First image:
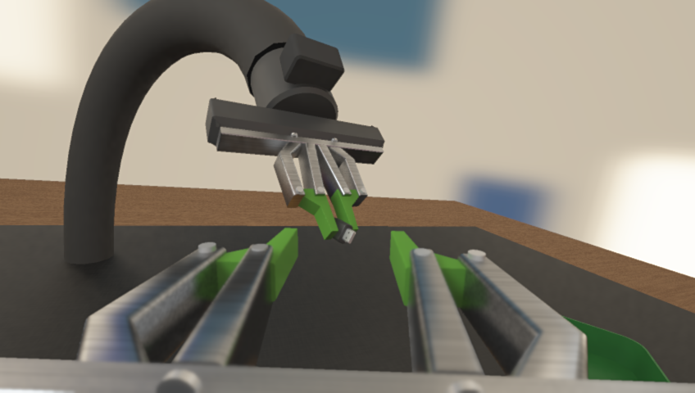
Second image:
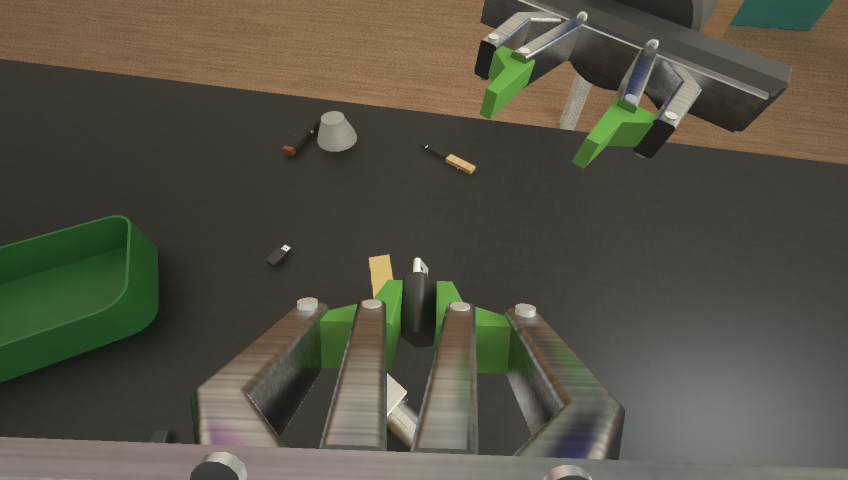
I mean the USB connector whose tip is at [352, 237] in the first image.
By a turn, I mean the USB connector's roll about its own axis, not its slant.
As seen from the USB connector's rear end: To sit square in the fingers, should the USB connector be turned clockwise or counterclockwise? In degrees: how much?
24° clockwise
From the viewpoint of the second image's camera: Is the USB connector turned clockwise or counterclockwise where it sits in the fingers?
Counterclockwise
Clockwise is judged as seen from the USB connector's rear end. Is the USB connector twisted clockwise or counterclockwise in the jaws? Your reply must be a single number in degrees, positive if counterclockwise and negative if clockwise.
24
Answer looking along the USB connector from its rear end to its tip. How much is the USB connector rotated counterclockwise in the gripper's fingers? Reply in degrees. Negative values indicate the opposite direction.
24
